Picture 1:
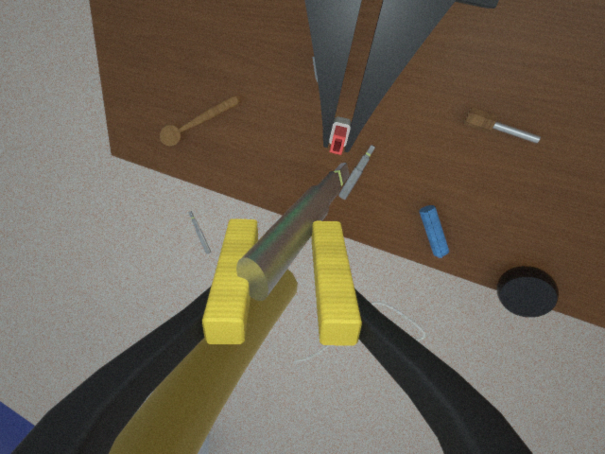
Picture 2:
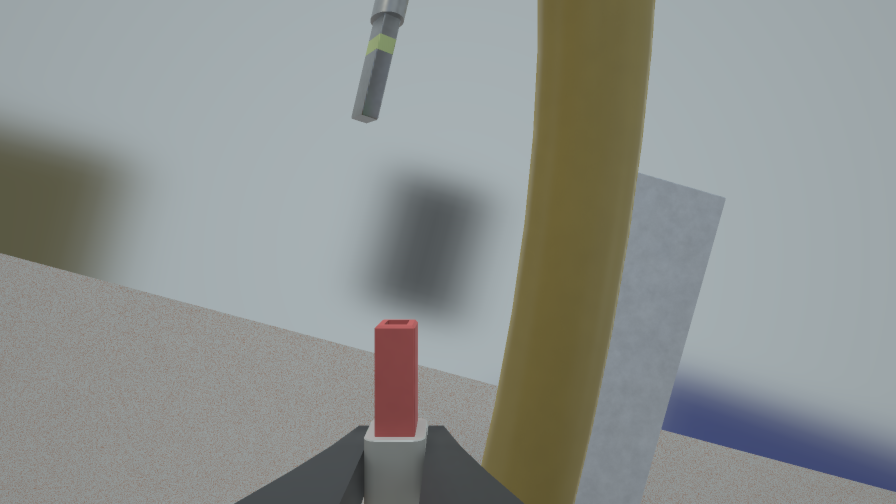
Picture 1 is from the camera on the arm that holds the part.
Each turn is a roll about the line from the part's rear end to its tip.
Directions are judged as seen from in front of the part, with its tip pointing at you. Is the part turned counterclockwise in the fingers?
No

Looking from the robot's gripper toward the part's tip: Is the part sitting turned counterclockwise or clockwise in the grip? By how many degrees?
Counterclockwise, 18 deg

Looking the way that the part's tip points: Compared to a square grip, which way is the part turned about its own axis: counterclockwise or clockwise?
Counterclockwise

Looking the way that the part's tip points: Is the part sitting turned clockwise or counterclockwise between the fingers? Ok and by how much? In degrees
Counterclockwise, 18 deg
